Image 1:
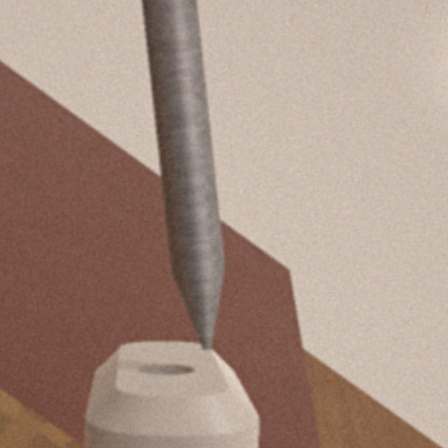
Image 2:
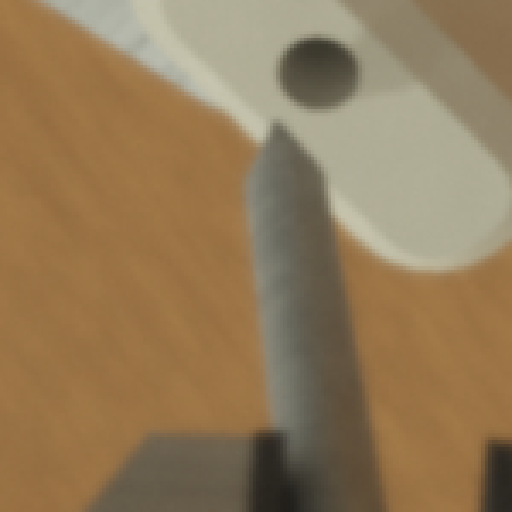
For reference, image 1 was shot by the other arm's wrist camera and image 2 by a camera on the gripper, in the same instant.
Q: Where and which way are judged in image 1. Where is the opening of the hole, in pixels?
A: (165, 369)
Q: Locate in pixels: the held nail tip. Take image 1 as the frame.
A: (206, 349)
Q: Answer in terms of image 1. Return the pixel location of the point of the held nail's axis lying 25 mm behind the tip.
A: (174, 48)
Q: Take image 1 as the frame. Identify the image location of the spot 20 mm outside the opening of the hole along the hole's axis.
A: (168, 123)
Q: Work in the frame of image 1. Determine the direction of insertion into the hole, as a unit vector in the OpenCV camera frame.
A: [0.00, 0.98, 0.20]
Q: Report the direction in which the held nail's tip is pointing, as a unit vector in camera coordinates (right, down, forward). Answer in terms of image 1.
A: [0.11, 0.99, 0.07]
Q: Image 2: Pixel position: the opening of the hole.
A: (318, 74)
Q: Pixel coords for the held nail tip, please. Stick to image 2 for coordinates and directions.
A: (276, 124)
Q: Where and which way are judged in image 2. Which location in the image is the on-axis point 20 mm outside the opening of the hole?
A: (285, 261)
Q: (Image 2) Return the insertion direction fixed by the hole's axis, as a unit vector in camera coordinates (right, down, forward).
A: [0.09, -0.48, 0.87]
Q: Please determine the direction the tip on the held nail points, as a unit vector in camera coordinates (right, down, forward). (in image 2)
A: [-0.09, -0.49, 0.87]
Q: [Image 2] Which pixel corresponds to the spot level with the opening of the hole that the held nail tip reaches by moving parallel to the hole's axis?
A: (279, 111)
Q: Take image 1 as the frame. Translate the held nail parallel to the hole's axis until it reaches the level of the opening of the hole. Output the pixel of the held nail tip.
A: (206, 368)
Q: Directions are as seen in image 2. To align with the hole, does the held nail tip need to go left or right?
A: right
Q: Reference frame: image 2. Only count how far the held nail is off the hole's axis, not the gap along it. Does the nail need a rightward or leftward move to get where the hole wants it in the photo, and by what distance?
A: Rightward, 1.8 mm
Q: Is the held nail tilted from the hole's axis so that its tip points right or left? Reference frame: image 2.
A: left
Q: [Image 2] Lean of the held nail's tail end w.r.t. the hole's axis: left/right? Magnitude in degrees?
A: right, 10 degrees
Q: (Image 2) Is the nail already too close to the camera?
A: No
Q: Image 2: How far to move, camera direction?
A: 2.9 mm toward the camera.
